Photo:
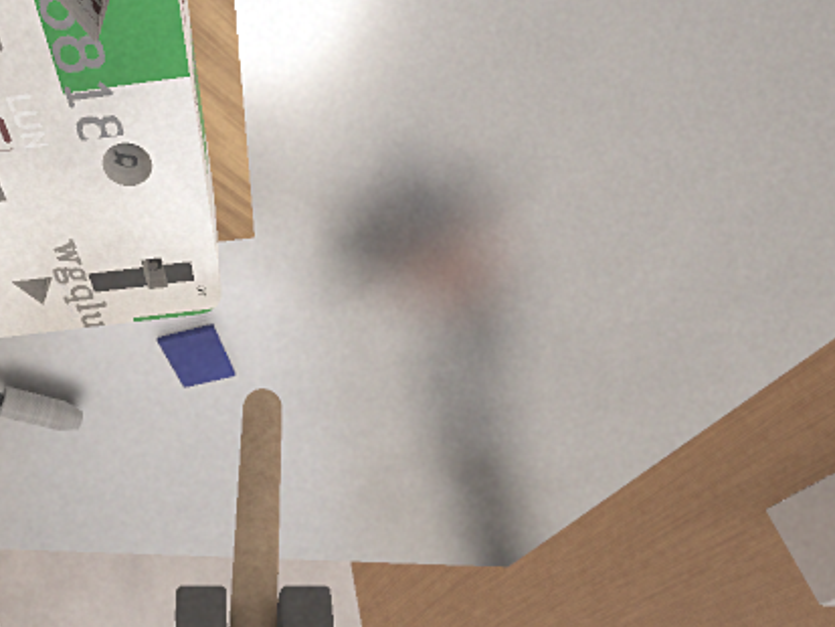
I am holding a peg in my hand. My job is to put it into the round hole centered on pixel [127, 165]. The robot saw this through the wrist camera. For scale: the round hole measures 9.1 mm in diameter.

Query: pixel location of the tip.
[263, 392]
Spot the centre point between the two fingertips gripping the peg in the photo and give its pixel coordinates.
[250, 608]
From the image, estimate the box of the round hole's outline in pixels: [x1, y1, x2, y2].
[102, 142, 152, 186]
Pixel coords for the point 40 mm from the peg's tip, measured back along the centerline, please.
[253, 606]
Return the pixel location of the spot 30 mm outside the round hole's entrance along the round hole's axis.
[123, 280]
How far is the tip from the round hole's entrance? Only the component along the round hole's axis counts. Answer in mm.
35.6 mm
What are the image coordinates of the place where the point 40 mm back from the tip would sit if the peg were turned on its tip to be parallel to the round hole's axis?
[287, 605]
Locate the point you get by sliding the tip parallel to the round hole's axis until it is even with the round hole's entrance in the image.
[247, 259]
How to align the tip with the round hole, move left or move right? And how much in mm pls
left, 22.8 mm
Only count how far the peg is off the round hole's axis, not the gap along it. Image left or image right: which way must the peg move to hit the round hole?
Image left
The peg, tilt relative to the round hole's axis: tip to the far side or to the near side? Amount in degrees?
0°
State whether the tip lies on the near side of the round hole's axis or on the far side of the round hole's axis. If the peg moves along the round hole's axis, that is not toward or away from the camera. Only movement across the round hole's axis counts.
far side
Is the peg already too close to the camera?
No
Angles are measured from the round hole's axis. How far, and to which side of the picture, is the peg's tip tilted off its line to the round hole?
7° to the right
